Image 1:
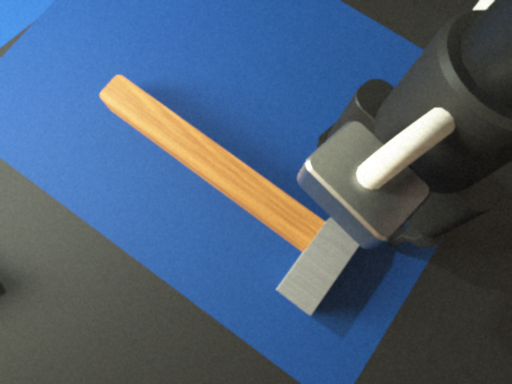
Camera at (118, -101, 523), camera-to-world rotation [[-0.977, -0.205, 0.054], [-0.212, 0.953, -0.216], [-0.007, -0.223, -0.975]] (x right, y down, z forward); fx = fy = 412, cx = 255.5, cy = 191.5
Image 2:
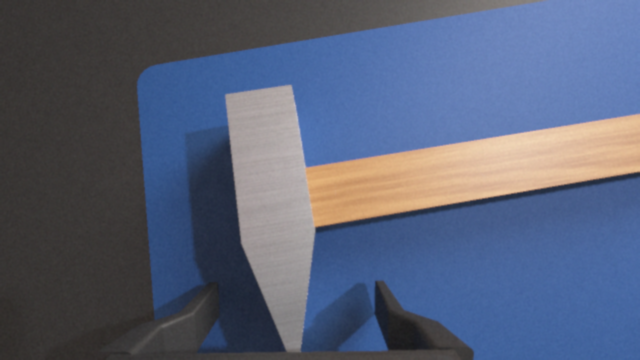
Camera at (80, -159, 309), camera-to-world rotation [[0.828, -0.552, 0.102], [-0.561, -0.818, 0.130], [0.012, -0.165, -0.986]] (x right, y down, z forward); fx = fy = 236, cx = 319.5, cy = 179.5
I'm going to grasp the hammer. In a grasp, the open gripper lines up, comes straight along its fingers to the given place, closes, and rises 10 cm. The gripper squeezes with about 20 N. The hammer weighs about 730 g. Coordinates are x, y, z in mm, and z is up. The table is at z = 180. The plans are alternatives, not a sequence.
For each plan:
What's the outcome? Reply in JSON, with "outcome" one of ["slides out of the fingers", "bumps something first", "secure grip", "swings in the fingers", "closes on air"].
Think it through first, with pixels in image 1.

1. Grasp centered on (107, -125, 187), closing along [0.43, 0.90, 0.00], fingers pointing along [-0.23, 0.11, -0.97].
Open fingertips: (249, 298) and (306, 223)
Their height above the table: 7 mm
Way in: a finger hits the hammer at (295, 209).
Answer: {"outcome": "bumps something first"}

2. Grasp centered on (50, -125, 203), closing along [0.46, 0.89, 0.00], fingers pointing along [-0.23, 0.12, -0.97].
Open fingertips: (321, 314) and (380, 235)
Their height above the table: 23 mm
Way in: a finger hits the hammer at (308, 308).
Answer: {"outcome": "bumps something first"}
